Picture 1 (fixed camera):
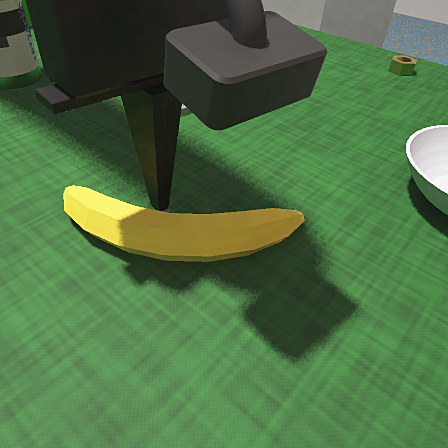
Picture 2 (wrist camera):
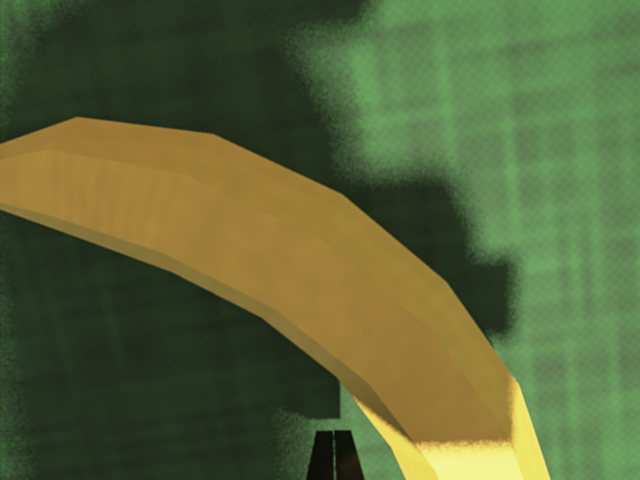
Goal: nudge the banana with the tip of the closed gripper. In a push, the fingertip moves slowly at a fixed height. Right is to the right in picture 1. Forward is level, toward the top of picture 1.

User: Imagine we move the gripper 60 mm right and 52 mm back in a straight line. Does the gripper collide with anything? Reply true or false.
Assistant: true
